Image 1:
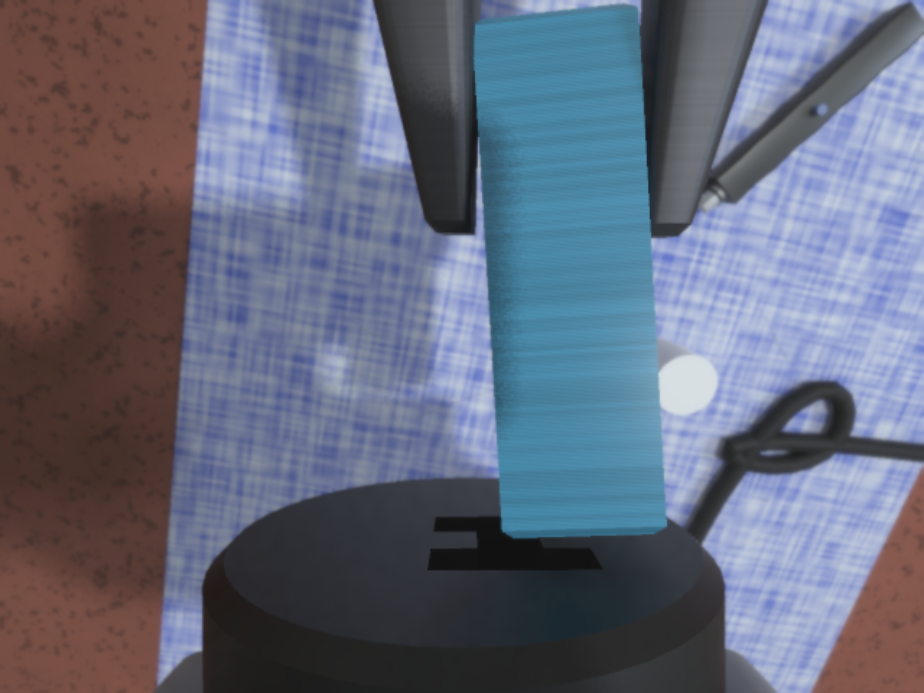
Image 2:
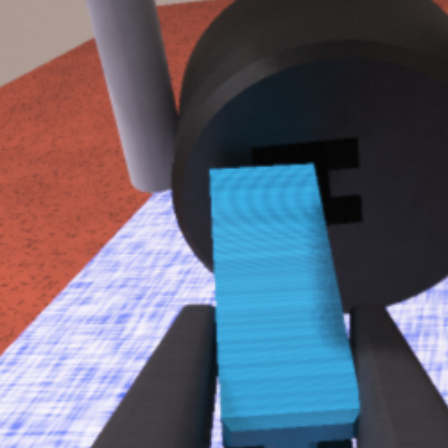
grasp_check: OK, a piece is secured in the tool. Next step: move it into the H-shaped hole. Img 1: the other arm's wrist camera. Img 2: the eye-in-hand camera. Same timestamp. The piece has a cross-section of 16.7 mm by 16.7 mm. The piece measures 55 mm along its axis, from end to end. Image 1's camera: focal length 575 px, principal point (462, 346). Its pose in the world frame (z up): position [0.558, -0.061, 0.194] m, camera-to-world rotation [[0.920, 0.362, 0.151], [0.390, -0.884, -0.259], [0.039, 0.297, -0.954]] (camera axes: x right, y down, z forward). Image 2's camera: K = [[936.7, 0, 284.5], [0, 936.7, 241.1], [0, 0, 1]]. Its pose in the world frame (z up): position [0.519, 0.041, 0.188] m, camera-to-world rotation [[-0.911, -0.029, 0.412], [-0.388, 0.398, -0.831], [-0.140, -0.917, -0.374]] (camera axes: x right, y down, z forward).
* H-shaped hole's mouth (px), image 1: (508, 539)
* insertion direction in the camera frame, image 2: [-0.03, -0.63, 0.78]
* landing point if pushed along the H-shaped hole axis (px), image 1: (575, 536)

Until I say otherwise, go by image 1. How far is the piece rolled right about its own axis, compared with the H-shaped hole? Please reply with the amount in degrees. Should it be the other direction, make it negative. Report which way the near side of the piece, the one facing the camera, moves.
-5

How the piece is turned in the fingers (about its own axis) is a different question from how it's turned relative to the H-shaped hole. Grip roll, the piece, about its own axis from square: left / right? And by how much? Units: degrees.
0°
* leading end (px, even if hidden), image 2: (262, 204)
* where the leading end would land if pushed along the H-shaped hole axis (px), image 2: (262, 195)
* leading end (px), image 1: (575, 514)
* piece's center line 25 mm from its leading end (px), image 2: (273, 304)
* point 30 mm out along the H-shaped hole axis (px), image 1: (507, 279)
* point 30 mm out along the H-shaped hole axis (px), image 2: (318, 307)

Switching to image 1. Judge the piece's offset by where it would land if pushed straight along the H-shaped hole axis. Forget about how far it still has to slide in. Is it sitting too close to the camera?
No

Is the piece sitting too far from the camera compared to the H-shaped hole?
Yes

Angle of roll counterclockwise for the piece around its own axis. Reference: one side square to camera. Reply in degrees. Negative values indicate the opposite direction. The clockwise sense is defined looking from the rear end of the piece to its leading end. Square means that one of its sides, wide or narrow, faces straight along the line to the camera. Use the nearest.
5
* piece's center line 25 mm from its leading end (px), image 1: (563, 301)
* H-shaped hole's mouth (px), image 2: (308, 186)

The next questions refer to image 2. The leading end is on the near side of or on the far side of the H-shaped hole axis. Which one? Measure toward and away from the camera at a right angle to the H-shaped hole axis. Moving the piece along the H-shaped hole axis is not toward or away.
far side

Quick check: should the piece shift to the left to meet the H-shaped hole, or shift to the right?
It should shift to the right.

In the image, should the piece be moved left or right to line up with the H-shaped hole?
Right

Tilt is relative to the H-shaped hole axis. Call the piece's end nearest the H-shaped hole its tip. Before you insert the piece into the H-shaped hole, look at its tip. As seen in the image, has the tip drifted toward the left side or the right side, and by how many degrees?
The left side, 3 degrees

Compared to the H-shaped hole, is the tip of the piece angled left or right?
Left.
